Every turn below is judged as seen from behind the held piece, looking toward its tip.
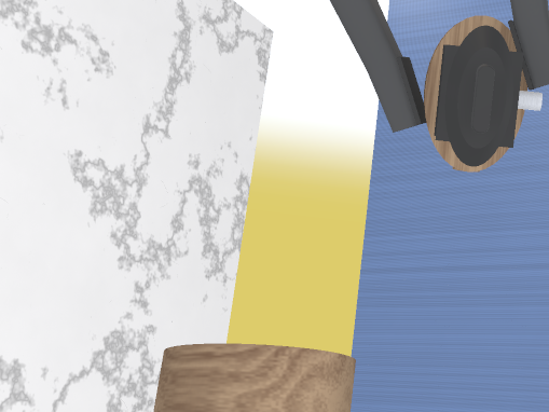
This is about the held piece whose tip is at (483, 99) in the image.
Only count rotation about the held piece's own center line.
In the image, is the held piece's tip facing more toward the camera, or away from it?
Toward
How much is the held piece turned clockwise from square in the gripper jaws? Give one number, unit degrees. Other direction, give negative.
-24
